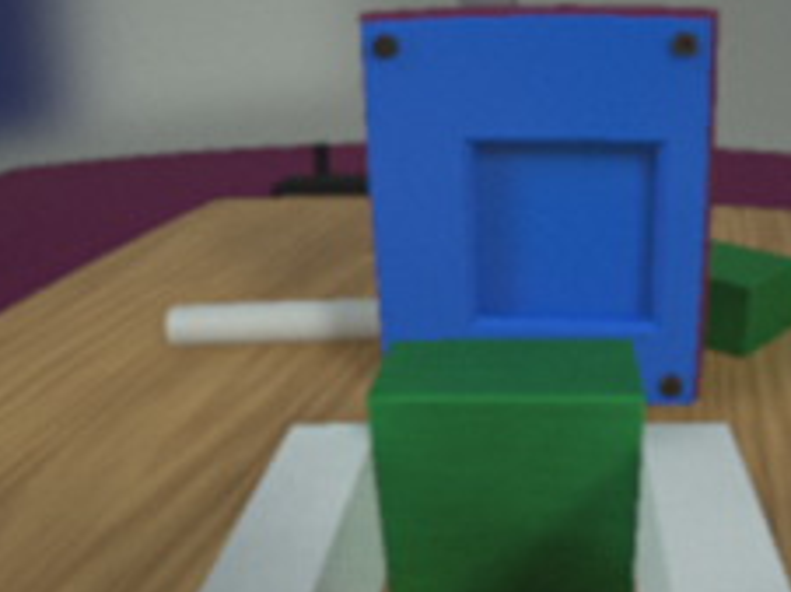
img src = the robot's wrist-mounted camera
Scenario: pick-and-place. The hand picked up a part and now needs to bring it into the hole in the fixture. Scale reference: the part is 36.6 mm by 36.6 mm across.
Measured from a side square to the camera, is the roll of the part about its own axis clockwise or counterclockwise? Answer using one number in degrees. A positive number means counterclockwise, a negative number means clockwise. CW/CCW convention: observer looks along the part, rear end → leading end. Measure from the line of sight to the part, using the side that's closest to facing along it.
6
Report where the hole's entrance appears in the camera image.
(564, 237)
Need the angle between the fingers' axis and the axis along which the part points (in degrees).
0 deg
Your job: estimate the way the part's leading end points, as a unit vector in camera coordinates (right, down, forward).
[0.03, -0.44, 0.90]
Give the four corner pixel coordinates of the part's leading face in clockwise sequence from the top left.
(395, 341), (627, 339), (619, 534), (413, 534)
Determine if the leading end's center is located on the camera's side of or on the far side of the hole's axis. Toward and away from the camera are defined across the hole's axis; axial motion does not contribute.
far side
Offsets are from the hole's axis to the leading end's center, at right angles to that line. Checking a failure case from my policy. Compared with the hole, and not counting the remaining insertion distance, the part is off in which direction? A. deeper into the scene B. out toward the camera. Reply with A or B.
A
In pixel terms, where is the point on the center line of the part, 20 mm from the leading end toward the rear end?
(508, 510)
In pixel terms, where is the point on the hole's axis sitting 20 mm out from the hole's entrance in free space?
(558, 263)
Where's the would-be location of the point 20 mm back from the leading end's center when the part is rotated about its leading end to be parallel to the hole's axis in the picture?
(496, 511)
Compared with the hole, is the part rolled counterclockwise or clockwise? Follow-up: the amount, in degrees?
0 deg
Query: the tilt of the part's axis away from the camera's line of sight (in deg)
28 deg
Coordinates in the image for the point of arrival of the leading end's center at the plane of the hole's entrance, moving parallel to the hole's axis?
(546, 310)
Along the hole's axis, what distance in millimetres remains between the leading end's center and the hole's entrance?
Hard to tell at this size: roughly 57 to 77 mm. A closer look would settle it.
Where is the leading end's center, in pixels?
(513, 443)
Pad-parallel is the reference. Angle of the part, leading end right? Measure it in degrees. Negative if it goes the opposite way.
0
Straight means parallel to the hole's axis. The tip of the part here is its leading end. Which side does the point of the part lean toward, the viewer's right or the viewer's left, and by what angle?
The viewer's left, 4°
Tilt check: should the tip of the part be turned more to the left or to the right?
right
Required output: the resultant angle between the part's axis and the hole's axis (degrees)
5 deg
